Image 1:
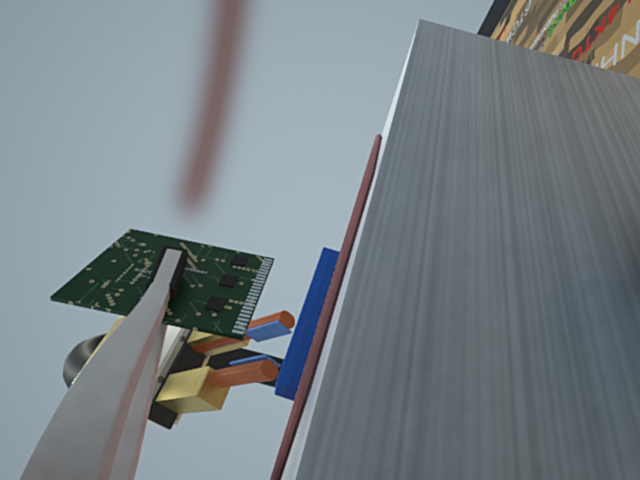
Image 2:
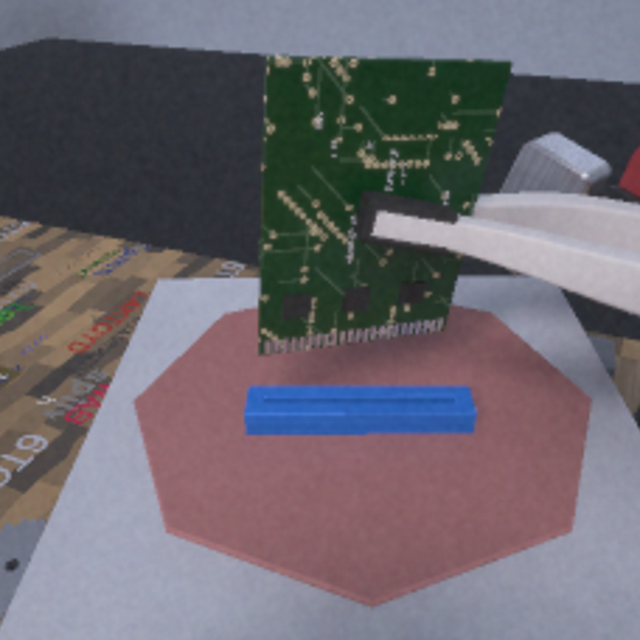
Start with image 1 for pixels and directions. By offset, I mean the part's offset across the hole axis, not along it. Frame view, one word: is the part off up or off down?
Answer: up
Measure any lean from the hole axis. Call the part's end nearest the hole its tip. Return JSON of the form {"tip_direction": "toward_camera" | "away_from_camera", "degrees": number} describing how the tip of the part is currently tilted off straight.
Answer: {"tip_direction": "away_from_camera", "degrees": 2}
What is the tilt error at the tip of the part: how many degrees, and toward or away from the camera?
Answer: 2° away from the camera
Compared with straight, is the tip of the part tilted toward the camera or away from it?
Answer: The tip is tilted 2° away from the camera.
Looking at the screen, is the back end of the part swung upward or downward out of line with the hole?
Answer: downward
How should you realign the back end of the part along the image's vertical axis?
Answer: Tilt it up
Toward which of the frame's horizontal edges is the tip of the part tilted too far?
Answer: Toward the top edge
